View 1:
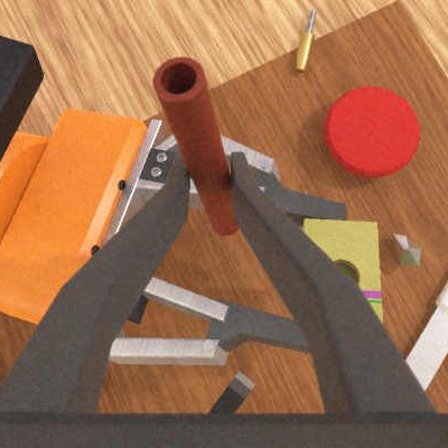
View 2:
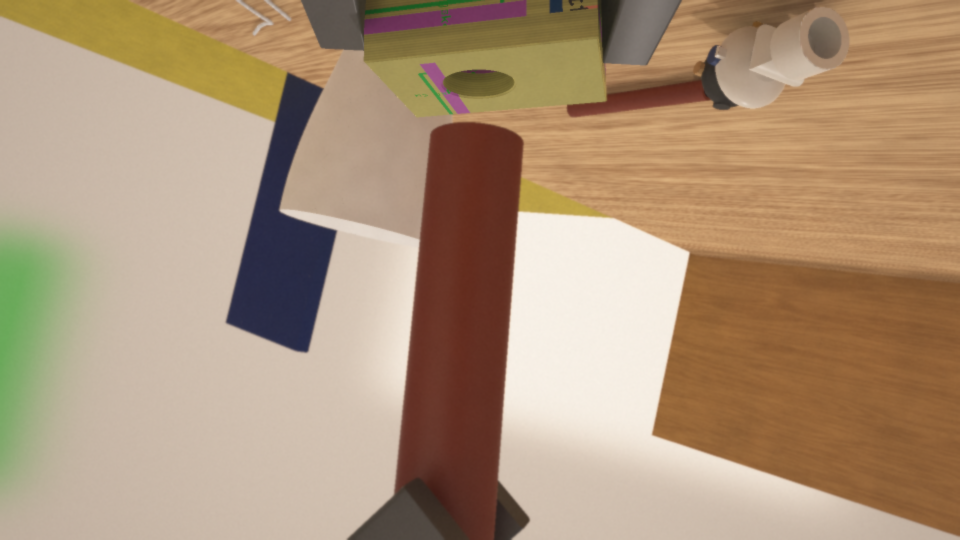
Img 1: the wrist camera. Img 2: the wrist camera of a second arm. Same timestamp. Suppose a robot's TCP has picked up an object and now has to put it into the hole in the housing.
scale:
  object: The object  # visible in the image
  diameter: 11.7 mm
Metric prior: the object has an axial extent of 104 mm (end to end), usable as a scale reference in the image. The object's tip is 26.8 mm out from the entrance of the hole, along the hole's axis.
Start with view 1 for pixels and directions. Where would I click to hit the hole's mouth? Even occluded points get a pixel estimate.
(342,275)
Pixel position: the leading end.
(226,221)
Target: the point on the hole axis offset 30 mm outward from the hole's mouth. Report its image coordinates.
(354,252)
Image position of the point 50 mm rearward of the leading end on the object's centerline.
(209,171)
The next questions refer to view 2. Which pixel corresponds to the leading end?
(476,140)
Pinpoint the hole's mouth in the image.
(478,84)
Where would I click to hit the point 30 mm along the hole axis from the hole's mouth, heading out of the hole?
(479,233)
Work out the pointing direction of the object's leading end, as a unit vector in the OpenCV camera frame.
[0.08, -0.98, 0.17]
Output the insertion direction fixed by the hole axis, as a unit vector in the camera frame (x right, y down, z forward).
[0.00, -0.99, 0.12]
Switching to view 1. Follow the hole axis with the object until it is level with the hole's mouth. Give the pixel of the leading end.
(228,244)
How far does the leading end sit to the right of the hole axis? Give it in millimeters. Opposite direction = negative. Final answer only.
-48.4
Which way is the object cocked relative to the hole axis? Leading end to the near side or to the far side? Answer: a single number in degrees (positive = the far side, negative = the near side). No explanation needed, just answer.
5
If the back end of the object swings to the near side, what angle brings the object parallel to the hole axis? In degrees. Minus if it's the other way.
-5
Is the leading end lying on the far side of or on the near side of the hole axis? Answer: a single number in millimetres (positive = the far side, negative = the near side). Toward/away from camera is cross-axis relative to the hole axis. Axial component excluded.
3.1
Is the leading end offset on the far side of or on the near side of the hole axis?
far side
